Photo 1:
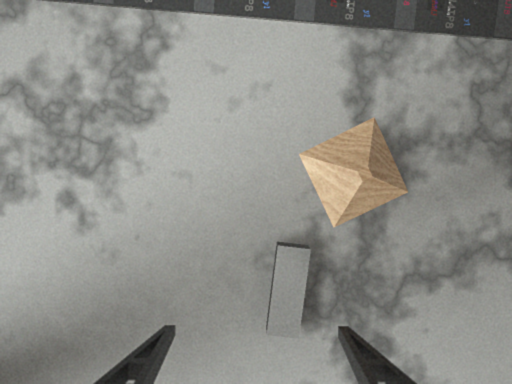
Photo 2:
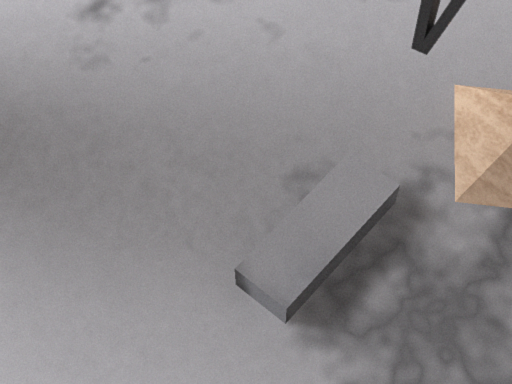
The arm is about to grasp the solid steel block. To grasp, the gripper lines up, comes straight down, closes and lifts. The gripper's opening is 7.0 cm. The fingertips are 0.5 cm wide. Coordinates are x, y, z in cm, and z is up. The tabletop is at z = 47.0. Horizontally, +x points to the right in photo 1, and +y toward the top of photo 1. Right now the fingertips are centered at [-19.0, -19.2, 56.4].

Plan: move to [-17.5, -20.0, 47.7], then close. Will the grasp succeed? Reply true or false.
true

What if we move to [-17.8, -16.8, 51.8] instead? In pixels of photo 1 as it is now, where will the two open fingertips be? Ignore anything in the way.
[215, 247] and [339, 247]

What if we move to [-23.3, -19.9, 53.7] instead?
[106, 314] and [241, 315]
